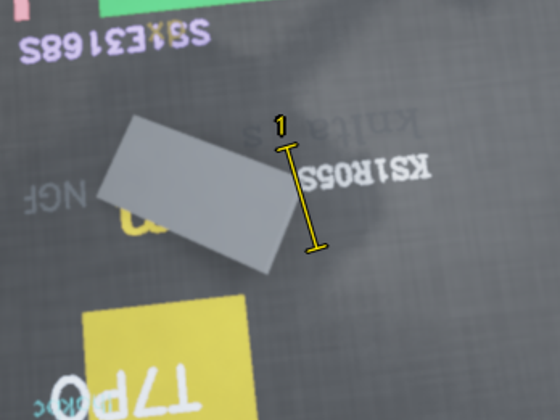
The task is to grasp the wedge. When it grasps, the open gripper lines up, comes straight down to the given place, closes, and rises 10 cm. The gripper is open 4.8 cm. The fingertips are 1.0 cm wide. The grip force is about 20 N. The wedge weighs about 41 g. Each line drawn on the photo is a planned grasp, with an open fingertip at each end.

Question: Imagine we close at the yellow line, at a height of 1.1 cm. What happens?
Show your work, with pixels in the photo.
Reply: Open fingertips: (286, 147) and (316, 248)
Way in: clear.
The fingers overlap it by 1.0 cm from their tips.
They meet a corner or a slope.
That's too steep for friction to hold.
Answer: It slips out as the fingers close.
